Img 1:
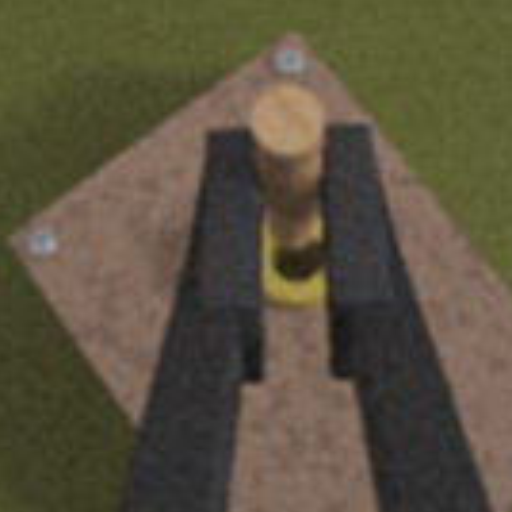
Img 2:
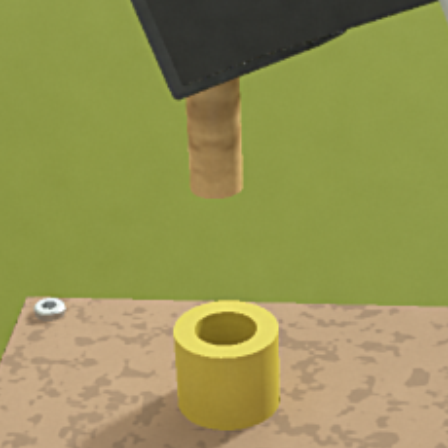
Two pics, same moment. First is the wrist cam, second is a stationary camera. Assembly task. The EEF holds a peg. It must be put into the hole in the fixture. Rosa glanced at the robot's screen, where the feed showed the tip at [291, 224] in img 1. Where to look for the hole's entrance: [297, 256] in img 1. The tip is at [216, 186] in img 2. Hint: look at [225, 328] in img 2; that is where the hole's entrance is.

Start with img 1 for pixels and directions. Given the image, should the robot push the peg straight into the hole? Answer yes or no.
Yes. It's lined up and straight, so guide it straight in.
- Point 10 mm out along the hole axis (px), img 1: [296, 244]
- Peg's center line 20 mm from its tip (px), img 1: [290, 190]
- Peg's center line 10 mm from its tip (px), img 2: [213, 122]
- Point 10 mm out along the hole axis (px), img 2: [223, 272]
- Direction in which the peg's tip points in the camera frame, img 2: [0.08, 0.84, 0.54]
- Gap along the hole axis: 24.5 mm
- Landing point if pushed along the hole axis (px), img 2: [222, 330]
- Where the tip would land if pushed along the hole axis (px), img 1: [293, 256]
